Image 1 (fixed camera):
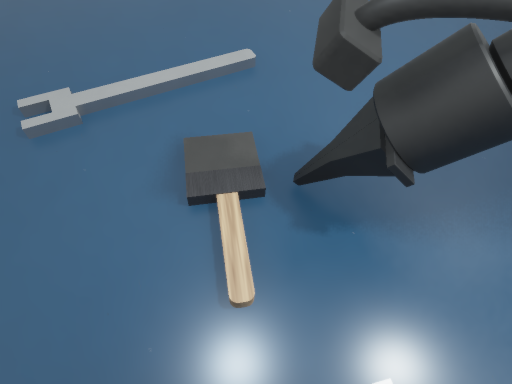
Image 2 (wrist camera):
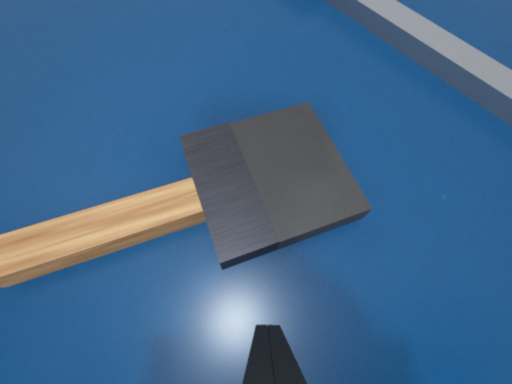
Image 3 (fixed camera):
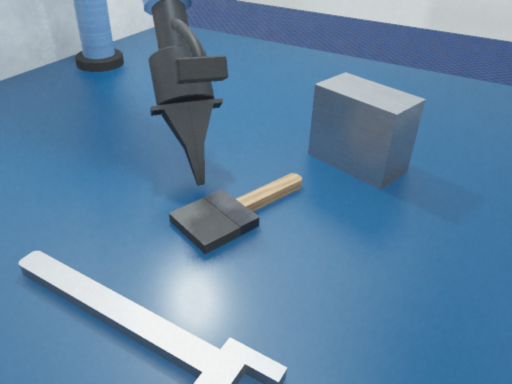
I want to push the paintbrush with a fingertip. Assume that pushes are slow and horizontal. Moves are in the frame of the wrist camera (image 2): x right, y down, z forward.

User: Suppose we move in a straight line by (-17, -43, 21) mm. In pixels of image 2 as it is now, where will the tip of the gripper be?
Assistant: (227, 214)

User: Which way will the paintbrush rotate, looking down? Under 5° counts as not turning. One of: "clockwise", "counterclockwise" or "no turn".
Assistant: no turn

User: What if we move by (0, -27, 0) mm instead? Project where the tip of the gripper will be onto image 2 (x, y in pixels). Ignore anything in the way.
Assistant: (267, 259)

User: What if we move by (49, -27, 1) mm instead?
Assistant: (394, 258)

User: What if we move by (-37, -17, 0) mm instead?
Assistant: (168, 287)
